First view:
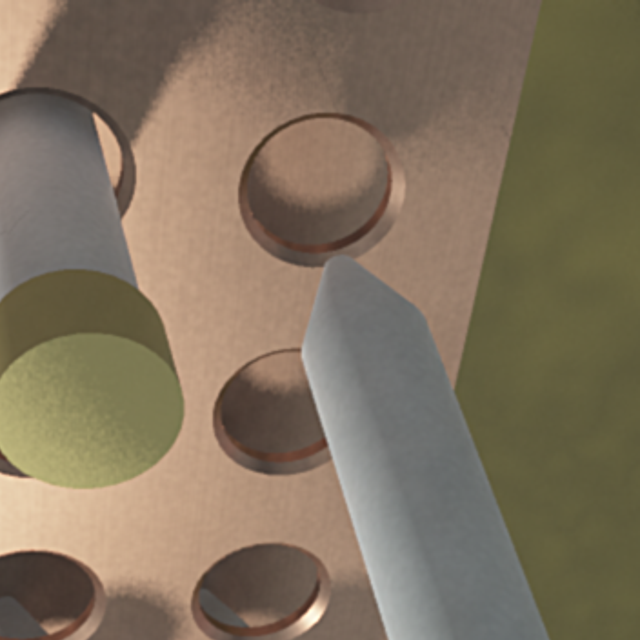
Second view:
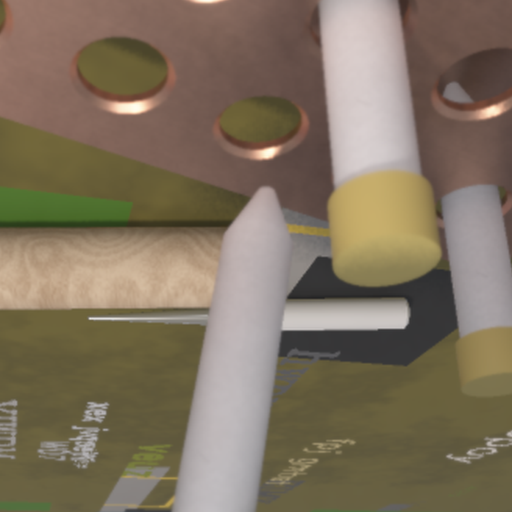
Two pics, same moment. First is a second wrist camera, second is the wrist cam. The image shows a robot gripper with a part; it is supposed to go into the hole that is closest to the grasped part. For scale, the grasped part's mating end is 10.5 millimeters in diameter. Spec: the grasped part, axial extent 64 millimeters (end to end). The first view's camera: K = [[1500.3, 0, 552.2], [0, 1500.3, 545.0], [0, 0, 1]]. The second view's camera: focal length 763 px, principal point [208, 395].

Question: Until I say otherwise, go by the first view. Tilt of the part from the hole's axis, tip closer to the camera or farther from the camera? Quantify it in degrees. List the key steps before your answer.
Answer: If it were straight, the part would be seen about 32° from end-on
It's seen about 43° from end-on
Its rear end leans 43 - 32 = 11° farther from the camera, so its tip points closer to the camera
Answer: Closer, 11 degrees

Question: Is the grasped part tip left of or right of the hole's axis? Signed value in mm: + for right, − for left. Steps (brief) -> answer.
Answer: Tip at [339, 266], hole at [323, 192]
Gap along the axis ≈ 12.8 mm
Pushed straight in, it lands at [307, 197]
Its miss has a component of 16.2 px left
Scale that way ≈ 11.03 px/mm
Offset = 16.2 / 11.03 = 1.5 mm
Answer: -1.5
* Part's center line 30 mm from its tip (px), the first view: [432, 536]
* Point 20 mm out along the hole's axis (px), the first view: [377, 305]
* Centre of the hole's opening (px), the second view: [260, 129]
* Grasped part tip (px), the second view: [266, 192]
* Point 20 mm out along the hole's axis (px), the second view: [266, 238]
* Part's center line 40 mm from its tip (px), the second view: [226, 434]
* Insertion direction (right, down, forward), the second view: [-0.02, -0.94, 0.33]
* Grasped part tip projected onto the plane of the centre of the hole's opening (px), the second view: [262, 123]

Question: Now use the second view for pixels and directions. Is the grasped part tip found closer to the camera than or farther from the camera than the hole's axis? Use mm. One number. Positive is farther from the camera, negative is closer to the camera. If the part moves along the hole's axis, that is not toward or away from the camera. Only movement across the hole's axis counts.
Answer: -1.4

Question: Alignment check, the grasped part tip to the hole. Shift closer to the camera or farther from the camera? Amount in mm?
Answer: Farther, 1.4 mm
